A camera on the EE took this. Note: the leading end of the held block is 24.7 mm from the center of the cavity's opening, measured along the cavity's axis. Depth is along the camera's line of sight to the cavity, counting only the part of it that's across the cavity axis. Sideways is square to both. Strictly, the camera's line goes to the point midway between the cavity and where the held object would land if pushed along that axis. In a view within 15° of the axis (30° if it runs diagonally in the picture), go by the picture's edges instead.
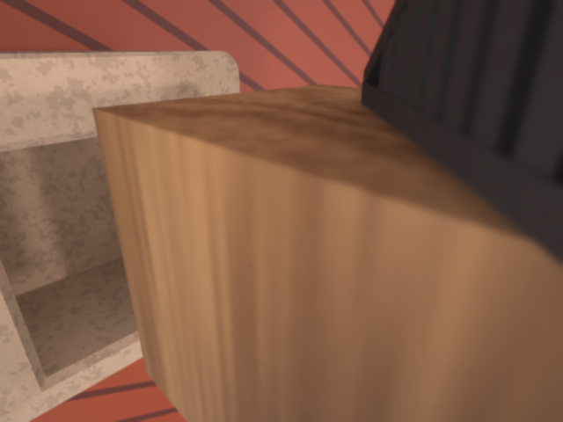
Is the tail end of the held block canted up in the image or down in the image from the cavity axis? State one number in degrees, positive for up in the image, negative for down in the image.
1

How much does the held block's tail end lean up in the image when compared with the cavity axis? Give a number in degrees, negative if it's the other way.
1

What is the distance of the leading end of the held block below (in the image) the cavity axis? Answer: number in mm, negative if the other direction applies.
-19.2

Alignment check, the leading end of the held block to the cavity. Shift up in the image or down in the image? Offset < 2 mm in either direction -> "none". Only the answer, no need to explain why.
down

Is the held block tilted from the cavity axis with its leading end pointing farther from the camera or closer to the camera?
closer

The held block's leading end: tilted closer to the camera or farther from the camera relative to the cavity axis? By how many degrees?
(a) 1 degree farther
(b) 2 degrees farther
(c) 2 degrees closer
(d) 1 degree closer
c

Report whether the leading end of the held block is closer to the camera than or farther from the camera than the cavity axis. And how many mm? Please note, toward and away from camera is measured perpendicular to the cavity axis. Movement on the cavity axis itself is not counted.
farther, 3.0 mm

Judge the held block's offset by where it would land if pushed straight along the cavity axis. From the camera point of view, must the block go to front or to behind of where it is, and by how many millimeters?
To front, 3.0 mm
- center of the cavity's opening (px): [140, 242]
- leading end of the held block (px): [239, 216]
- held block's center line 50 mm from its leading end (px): [442, 313]
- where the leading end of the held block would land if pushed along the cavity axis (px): [187, 190]
